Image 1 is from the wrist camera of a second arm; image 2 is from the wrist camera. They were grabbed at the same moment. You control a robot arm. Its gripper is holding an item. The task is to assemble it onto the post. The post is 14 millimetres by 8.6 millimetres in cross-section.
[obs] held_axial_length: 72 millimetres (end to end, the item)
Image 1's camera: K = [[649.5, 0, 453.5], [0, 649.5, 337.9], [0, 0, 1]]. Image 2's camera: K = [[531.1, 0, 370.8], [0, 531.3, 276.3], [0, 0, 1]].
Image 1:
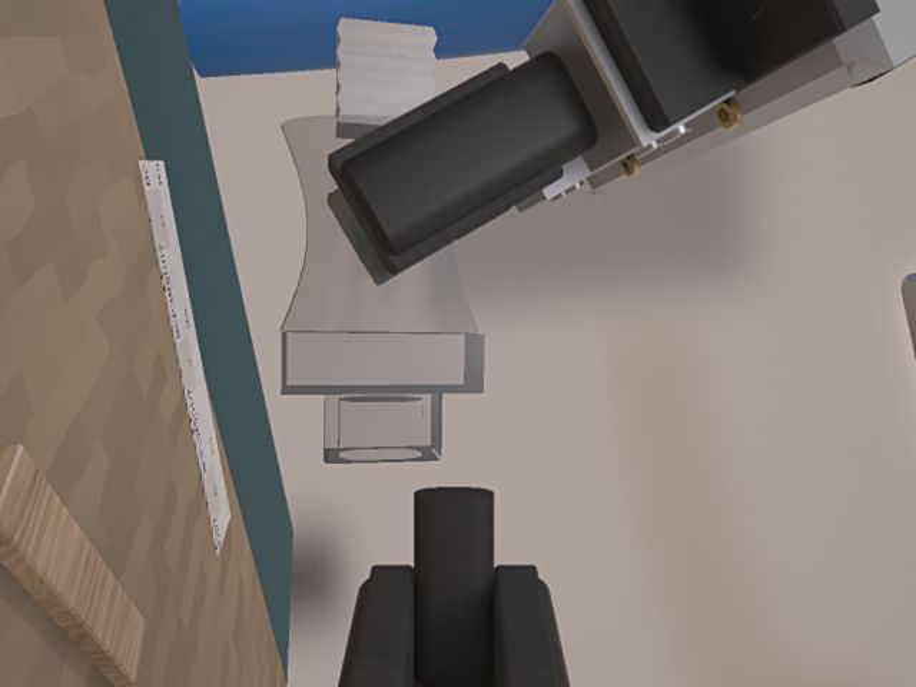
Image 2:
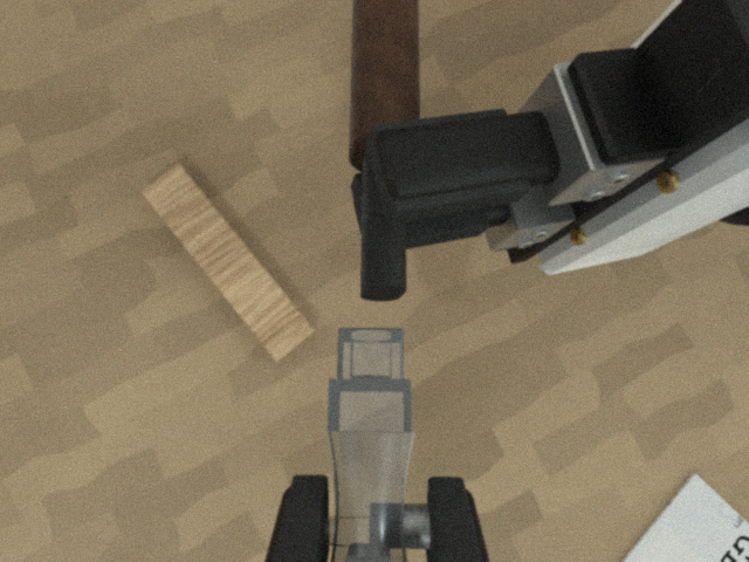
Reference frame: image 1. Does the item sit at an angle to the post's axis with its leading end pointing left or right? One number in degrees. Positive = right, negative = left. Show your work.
Leading end at (380, 454)
50 mm back along its center line: (383, 162)
If it were straight, that would be at (379, 162)
The difference has a component of 4.2 px right
At about 5.9 px/mm, that's 4.2 / 5.9 = 0.7 mm
Its back end leans asin(0.7 / 50) = 1° that way, so its leading end points left
=> -1
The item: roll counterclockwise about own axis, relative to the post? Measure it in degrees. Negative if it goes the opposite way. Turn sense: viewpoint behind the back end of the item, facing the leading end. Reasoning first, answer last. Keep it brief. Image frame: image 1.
Across its leading end, its midline runs from (323, 455) to (435, 452)
Matched to the post, that would run from (324, 453) to (436, 455)
So it's rolled about 11° counterclockwise
=> 11
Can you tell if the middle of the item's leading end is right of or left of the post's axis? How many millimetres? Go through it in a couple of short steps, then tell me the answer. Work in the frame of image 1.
Leading end at (380, 454), post at (454, 493)
Gap along the axis ≈ 6.8 mm
Pushed straight on, it lands at (380, 493)
Its miss has a component of 73.4 px left
Scale that way ≈ 5.8 px/mm
Offset = 73.4 / 5.8 = 12.7 mm
=> Left, 12.7 mm
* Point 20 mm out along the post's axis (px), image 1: (454, 377)
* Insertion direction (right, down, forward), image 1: [0.00, 1.00, 0.02]
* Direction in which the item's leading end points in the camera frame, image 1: [-0.01, 1.00, 0.03]
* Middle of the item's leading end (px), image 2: (371, 335)
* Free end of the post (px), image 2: (382, 293)
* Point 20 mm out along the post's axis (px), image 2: (382, 392)
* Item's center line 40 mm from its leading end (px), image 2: (369, 528)
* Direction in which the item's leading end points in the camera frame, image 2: [0.01, -0.96, 0.28]
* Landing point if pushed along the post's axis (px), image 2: (371, 306)
